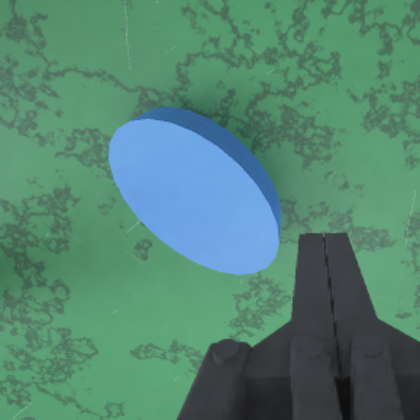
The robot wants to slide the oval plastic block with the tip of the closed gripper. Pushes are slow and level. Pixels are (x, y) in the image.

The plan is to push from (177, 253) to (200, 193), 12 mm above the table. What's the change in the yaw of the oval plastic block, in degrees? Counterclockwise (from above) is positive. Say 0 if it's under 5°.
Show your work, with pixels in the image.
In the image, it goes mostly up.
The center of mass is at (203, 190). Projected to the push's height, it's at (206, 186).
The push's line passes through the center of mass.
Pushing up, through the center of mass, slides it with almost no turn.
Answer: 0
